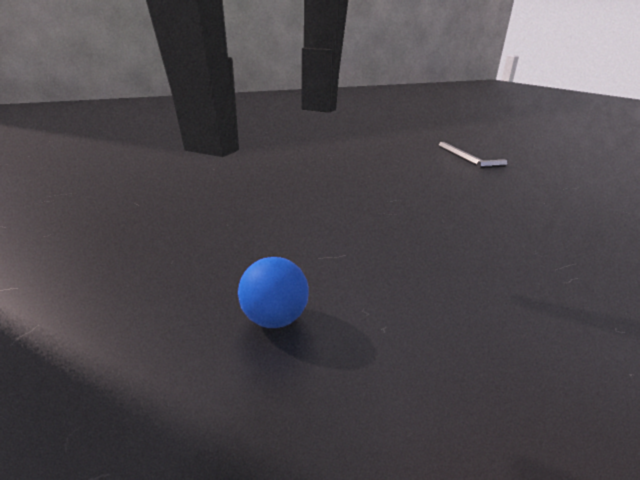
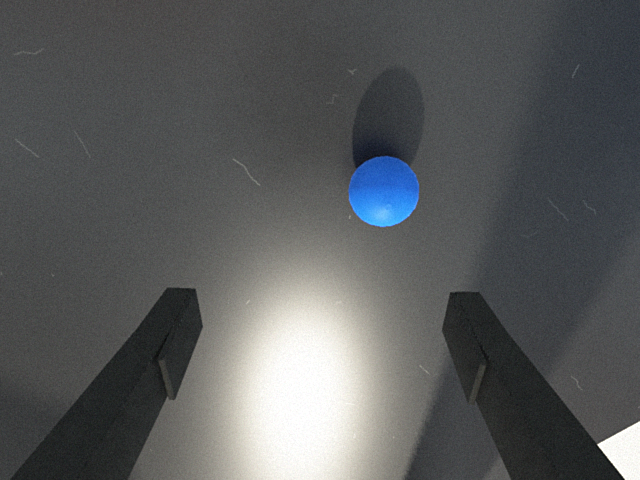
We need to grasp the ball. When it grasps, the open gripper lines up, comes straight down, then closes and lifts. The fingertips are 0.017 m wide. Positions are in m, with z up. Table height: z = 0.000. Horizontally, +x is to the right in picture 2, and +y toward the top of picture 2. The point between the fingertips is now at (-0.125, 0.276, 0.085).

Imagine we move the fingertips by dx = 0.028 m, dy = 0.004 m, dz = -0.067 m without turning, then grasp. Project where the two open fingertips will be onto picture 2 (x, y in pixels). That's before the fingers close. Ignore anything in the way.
(295, 208) and (469, 210)

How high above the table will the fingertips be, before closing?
0.019 m

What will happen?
It's held firmly, and lifts cleanly.

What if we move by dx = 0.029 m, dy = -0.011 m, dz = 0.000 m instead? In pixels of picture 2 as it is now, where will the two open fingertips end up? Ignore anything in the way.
(286, 333) and (523, 336)

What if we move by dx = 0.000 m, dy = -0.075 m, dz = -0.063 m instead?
(250, 337) and (395, 339)

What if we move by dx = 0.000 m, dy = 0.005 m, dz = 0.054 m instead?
(127, 457) and (514, 463)

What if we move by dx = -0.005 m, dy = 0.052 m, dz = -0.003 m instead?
(156, 154) and (455, 157)
